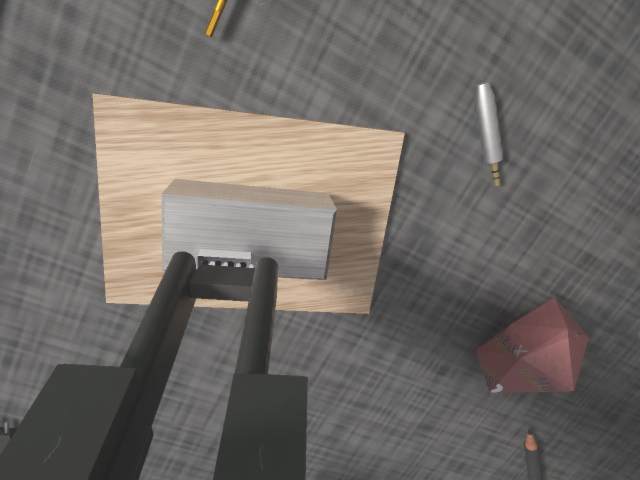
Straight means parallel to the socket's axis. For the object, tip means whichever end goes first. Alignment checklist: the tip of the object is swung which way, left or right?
right
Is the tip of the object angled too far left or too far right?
Too far right
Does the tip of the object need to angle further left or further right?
Further left
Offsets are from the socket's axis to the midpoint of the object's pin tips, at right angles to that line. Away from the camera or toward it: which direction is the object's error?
Toward the camera.
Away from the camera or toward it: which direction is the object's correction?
Away from the camera.
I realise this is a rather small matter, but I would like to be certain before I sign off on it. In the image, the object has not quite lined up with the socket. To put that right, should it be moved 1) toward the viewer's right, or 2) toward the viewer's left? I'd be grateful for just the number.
2
